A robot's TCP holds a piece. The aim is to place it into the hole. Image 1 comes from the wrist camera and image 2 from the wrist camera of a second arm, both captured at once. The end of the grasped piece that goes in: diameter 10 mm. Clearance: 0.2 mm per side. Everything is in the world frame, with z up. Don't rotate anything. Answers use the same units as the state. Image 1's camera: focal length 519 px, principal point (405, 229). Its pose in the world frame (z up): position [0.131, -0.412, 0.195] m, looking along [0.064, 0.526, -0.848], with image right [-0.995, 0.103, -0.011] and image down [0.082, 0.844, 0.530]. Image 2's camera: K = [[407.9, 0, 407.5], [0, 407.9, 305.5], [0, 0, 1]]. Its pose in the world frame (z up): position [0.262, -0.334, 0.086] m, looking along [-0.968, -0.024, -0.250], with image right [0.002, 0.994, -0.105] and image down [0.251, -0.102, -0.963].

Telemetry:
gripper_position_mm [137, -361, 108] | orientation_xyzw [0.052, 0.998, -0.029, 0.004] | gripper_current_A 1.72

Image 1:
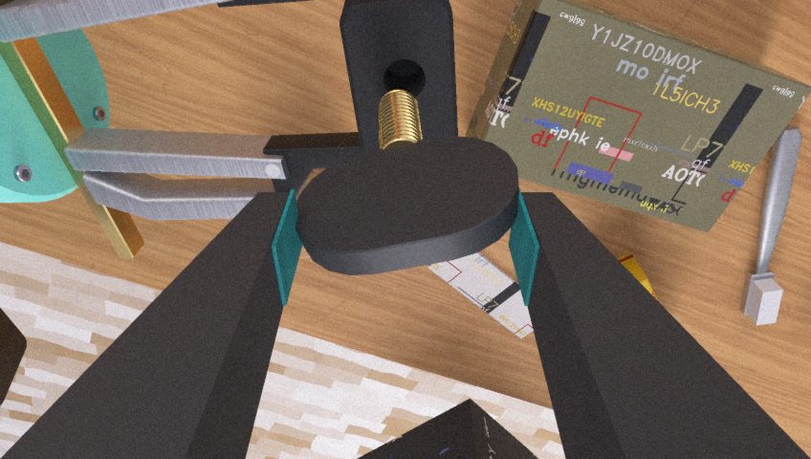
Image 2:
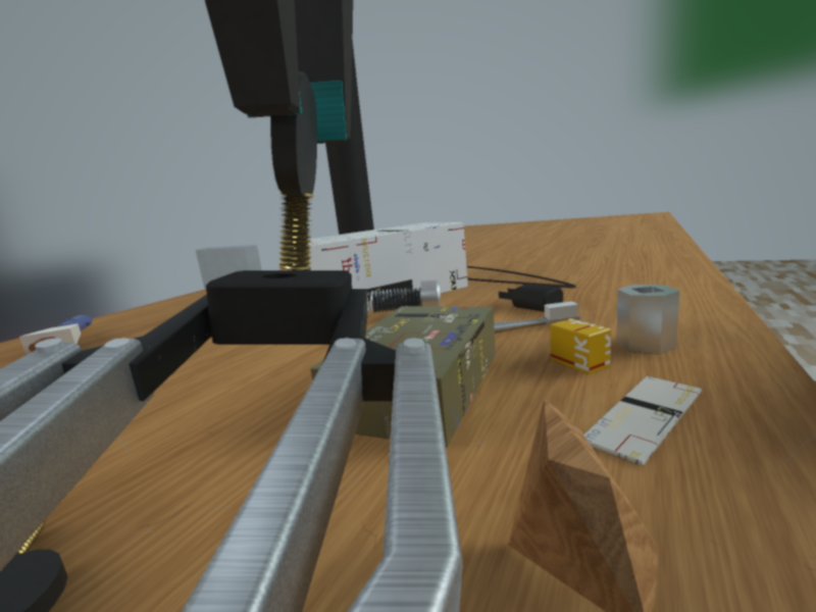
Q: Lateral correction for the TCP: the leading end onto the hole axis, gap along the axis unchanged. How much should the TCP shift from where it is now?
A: [-2, -6, 1]
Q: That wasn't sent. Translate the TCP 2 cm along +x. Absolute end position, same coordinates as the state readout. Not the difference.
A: [157, -361, 108]
